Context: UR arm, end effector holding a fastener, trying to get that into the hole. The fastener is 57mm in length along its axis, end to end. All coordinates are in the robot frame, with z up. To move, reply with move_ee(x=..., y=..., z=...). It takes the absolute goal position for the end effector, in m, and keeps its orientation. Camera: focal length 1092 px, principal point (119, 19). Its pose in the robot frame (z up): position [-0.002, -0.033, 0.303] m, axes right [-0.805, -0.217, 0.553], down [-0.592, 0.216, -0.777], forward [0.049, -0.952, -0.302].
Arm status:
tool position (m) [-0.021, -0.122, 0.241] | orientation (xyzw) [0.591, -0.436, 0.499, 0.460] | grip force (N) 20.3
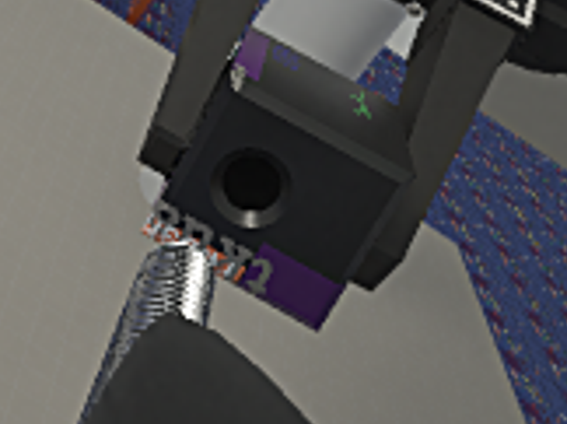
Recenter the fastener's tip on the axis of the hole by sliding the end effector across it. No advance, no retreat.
move_ee(x=-0.029, y=-0.122, z=0.240)
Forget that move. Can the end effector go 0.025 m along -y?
move_ee(x=-0.021, y=-0.147, z=0.241)
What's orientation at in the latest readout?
[0.591, -0.436, 0.499, 0.460]
